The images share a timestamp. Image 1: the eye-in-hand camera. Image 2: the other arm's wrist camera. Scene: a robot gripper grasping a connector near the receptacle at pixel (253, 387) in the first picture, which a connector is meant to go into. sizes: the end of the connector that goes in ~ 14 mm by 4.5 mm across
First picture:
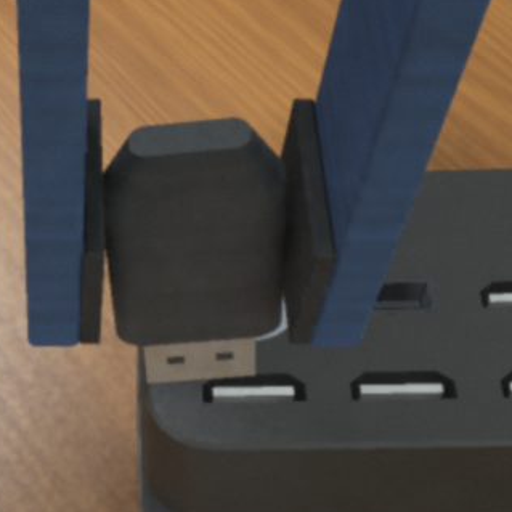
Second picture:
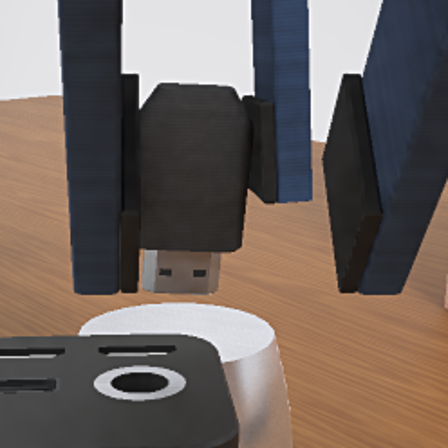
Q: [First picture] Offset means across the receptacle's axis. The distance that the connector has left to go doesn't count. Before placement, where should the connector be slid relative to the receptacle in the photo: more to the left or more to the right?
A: It should be slid more to the right.
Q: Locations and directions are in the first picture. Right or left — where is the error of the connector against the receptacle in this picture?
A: Left
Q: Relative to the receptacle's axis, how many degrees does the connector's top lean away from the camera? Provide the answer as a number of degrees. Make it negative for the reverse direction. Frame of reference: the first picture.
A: 4.2
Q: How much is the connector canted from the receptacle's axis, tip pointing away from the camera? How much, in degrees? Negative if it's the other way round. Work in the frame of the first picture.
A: -4.2
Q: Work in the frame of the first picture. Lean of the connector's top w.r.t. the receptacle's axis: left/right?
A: Left
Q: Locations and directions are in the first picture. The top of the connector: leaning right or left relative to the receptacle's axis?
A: Left
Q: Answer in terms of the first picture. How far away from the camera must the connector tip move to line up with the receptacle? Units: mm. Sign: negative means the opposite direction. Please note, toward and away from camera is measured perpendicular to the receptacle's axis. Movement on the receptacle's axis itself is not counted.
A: 5.2
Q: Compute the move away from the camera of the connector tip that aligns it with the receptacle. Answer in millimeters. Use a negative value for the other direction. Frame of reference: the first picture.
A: 5.2
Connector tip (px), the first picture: (199, 367)
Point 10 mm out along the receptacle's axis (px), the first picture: (259, 343)
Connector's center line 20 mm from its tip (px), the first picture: (194, 254)
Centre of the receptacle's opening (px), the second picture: (137, 350)
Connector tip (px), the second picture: (179, 290)
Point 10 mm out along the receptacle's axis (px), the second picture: (136, 298)
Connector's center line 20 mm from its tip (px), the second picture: (188, 185)
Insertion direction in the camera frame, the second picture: [0.02, 0.93, 0.37]
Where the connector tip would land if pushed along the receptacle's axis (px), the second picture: (179, 342)
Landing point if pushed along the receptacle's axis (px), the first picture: (196, 412)
